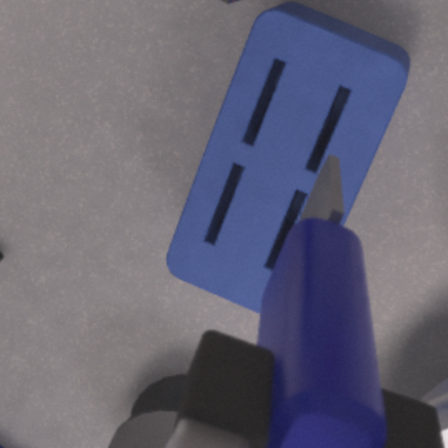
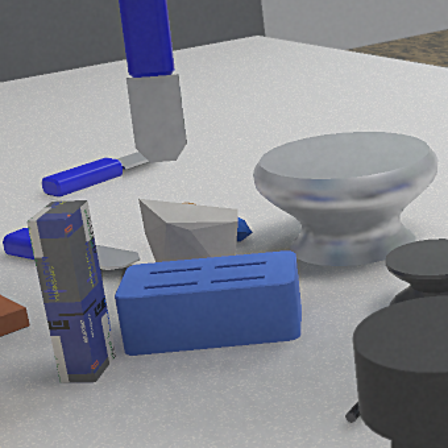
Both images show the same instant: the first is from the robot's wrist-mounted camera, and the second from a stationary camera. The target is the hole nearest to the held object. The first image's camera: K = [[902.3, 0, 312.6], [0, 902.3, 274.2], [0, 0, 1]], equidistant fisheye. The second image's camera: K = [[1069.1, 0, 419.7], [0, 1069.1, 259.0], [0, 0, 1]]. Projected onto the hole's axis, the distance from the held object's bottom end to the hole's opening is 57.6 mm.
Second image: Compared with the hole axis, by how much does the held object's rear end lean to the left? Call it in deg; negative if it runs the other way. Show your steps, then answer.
Tip at (163, 161)
50 mm back along its center line: (150, 61)
If it were straight, that would be at (148, 62)
The difference has a component of 2.7 px to the right
At about 2.09 px/mm, that's 2.7 / 2.09 = 1.3 mm
Its rear end leans asin(1.3 / 50) = 1° that way, so its tip points to the left
Answer: -1
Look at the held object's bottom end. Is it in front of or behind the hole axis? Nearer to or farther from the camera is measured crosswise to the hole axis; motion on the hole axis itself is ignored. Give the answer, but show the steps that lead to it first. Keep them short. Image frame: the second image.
The second image: tip at (163, 161), hole at (175, 270)
The first image: tip at (312, 195), hole at (327, 129)
Let g be the gap along the axis, d the offset away from the second image's camera, and s the offset to the right in the second image
s ≈ 2.6 mm
In the second image it looks 55.3 mm out along the axis: 0.94 g + 0.35 d = 55.3
In the first image it looks 4.5 mm across the axis (right is positive): 0.95 d + 0.3 s = 4.5
Solving: g = 57.4 mm, d = 3.9 mm
Answer: Behind
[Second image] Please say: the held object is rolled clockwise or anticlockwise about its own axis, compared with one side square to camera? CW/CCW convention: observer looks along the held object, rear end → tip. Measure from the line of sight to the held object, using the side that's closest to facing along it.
Clockwise
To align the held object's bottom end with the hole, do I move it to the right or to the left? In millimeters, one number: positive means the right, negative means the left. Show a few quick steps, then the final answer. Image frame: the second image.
Tip at (163, 161), hole at (175, 270)
Gap along the axis ≈ 57.6 mm
Pushed straight in, it lands at (179, 267)
Its miss has a component of 5.1 px to the right
Scale that way ≈ 1.96 px/mm
Offset = 5.1 / 1.96 = 2.6 mm
Answer: -2.6
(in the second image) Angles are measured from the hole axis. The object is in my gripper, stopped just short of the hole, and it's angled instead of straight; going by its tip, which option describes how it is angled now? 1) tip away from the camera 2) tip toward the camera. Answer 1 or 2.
2
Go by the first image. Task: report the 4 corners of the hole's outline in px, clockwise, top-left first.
(339, 85), (351, 90), (315, 173), (304, 168)
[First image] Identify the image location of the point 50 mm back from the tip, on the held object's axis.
(311, 288)
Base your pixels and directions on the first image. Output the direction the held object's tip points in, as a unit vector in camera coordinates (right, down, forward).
[0.00, -0.41, 0.91]
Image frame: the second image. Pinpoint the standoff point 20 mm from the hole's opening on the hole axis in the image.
(169, 234)
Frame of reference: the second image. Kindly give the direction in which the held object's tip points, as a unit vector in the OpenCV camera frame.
[0.07, 0.97, 0.23]
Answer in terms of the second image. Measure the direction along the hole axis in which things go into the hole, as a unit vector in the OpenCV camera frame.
[0.06, 0.93, 0.36]
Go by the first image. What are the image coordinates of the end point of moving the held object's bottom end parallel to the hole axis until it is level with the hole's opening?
(339, 141)
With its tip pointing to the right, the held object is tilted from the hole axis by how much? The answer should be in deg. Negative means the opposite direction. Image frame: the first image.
-8
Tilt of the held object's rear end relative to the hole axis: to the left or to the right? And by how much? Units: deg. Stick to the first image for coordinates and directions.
Right, 8°
